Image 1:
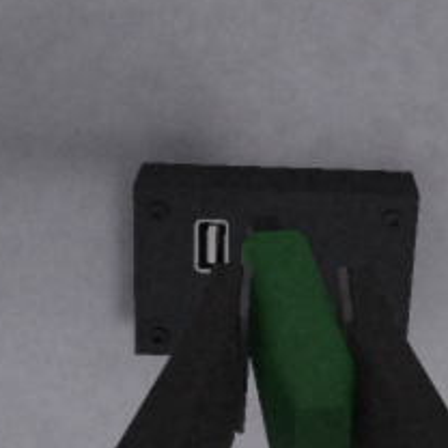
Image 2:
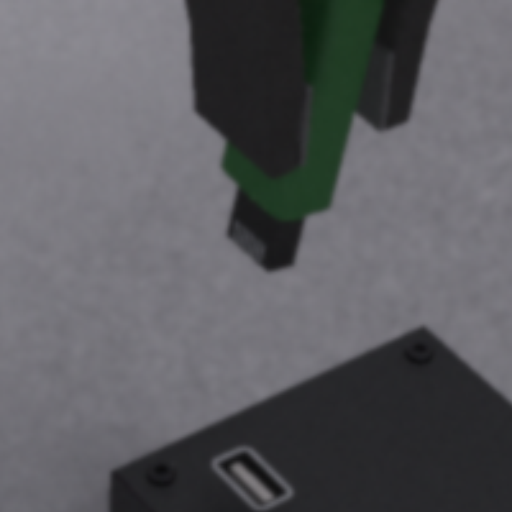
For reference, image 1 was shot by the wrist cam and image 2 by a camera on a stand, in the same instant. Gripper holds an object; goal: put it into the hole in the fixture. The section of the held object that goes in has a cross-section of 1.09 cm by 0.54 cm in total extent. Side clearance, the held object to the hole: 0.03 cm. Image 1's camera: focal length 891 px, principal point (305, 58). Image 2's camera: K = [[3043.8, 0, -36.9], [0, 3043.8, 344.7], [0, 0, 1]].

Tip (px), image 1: (263, 242)
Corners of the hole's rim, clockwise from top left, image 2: (214, 463), (245, 448), (290, 493), (259, 508)

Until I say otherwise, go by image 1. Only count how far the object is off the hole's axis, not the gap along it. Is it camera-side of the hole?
Yes.

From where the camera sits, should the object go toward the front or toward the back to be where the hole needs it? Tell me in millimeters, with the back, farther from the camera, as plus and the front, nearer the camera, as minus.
+17 mm

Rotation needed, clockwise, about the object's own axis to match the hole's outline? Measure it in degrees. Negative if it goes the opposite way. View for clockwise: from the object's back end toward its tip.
0
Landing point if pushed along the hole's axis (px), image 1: (267, 178)
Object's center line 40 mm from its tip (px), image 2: (314, 23)
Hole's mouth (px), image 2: (252, 478)

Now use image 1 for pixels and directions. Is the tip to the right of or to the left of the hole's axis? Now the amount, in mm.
Right, 10 mm
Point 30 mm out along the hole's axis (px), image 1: (197, 325)

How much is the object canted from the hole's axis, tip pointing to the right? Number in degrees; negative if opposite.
-10

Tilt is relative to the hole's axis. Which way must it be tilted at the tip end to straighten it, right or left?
right
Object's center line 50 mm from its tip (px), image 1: (317, 428)
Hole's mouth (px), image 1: (211, 246)
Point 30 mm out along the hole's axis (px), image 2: (264, 331)
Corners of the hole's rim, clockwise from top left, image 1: (198, 221), (225, 222), (224, 270), (197, 269)
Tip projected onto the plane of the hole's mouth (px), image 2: (248, 387)
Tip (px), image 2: (259, 250)

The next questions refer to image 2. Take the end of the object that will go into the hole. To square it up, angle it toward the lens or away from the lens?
Away from the lens

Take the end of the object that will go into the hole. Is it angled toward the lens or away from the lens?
Toward the lens
